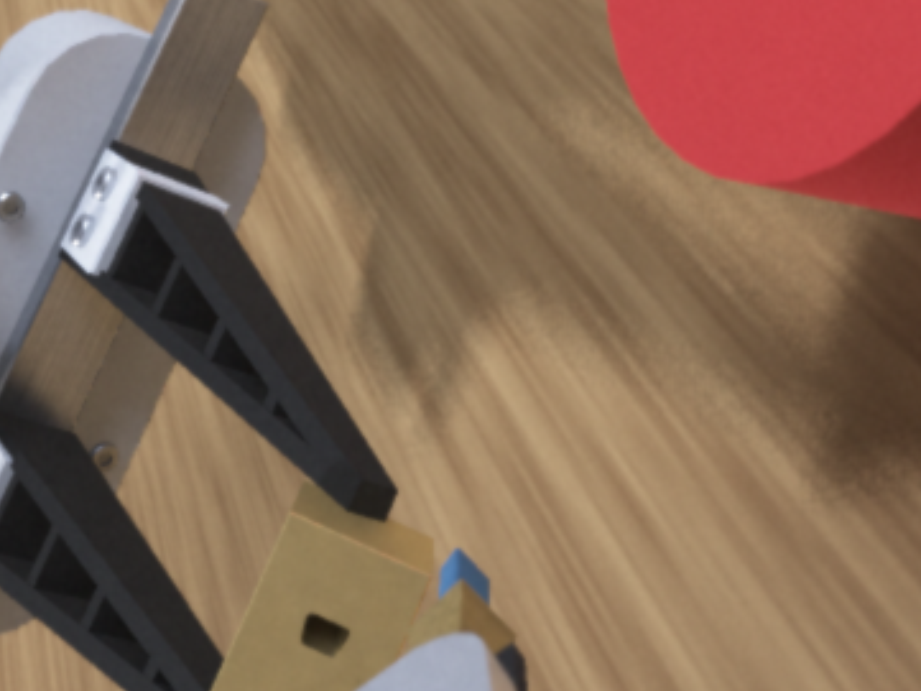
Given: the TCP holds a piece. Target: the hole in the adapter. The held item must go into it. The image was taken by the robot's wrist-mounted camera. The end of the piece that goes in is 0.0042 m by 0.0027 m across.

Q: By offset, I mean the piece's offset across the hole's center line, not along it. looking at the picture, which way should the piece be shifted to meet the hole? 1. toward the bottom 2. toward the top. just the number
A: 1

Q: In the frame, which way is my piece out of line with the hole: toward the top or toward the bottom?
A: top

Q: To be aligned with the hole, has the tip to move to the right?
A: No

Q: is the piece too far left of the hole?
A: no

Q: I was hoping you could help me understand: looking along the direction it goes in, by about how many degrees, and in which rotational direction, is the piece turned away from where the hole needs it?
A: 23° clockwise

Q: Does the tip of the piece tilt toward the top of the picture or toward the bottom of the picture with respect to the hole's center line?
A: Up

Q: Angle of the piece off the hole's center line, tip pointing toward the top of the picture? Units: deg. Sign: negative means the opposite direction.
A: 9
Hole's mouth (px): (323, 635)
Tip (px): (463, 573)
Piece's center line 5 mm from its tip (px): (462, 598)
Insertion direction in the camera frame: [-0.02, 0.13, 0.99]
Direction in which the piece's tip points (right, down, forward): [0.01, -0.02, 1.00]
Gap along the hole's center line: 23.4 mm
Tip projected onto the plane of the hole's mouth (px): (461, 513)
